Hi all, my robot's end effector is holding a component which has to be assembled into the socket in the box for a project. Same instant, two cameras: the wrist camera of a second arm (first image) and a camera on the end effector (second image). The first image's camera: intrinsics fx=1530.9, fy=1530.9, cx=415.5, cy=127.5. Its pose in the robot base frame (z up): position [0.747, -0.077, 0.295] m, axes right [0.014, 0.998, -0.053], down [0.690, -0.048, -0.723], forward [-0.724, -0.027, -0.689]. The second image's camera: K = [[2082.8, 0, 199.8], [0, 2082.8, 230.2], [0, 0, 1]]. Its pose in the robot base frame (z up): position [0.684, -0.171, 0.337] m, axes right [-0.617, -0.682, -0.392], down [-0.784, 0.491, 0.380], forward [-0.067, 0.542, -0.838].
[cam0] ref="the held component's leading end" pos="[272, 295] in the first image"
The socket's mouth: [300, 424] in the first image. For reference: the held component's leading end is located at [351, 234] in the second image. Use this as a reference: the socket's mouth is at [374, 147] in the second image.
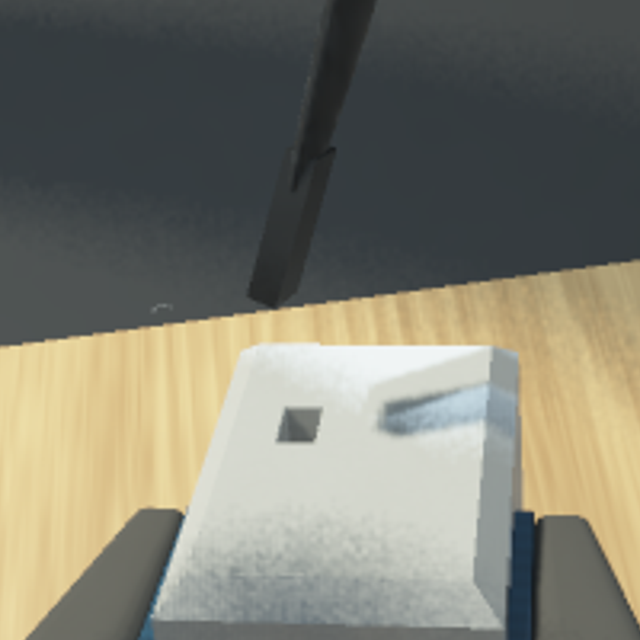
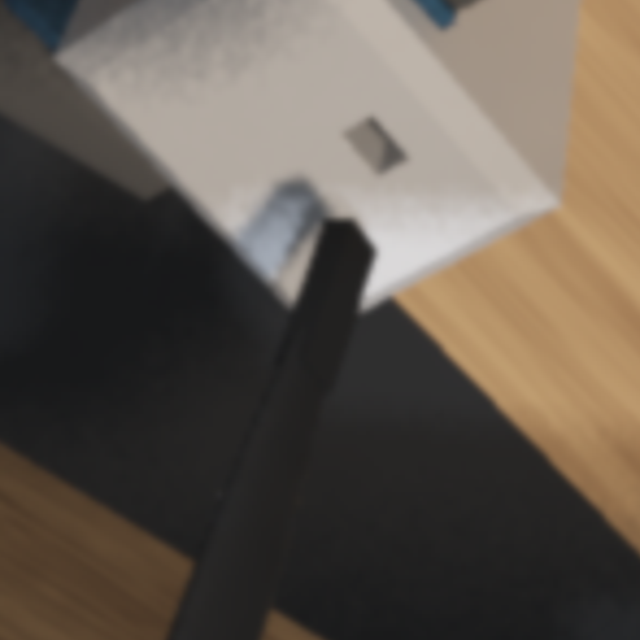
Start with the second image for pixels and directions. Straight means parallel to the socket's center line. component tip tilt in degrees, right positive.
5
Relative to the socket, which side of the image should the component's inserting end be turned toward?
Left
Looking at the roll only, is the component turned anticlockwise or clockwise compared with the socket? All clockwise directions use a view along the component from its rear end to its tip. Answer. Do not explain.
clockwise
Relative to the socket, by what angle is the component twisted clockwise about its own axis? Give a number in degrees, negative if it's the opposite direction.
15
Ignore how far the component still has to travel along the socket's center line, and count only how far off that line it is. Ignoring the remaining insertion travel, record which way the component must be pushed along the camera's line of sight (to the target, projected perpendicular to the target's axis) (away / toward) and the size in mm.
Away, 1.4 mm
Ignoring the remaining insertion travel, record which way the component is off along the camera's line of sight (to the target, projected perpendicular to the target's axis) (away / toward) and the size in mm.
Toward, 1.4 mm
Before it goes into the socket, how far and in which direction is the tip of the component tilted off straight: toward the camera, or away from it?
19° toward the camera
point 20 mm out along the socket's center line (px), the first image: [278, 221]
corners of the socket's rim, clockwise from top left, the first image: [286, 406], [323, 406], [314, 442], [276, 442]
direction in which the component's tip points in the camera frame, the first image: [-0.27, 0.91, 0.31]
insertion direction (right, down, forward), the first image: [0.05, 0.90, 0.44]
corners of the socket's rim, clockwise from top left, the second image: [340, 135], [371, 116], [409, 159], [377, 177]
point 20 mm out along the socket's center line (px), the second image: [340, 300]
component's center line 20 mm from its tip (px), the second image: [276, 459]
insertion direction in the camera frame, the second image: [0.19, -0.60, 0.78]
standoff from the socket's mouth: 13.8 mm
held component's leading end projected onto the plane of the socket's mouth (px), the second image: [374, 132]
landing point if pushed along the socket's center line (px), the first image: [287, 432]
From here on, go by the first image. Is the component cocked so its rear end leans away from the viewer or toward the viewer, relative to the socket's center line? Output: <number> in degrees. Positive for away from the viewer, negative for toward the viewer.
5
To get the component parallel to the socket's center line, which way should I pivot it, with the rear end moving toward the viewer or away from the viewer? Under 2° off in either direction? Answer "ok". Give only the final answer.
toward
